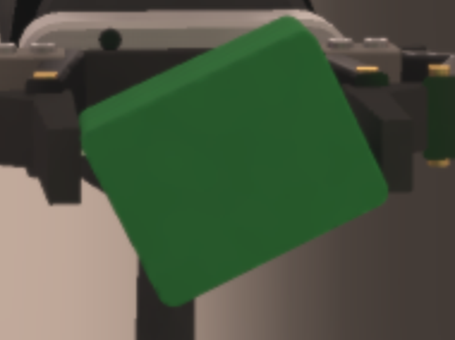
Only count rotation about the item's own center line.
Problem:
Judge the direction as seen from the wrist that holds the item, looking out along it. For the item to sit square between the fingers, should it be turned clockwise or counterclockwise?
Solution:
counterclockwise

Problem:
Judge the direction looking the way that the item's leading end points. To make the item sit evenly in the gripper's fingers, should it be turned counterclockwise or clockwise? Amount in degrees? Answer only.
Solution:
counterclockwise, 25°

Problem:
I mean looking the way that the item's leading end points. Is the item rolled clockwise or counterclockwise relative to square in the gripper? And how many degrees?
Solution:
clockwise, 25°

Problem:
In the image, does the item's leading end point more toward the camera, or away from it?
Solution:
toward
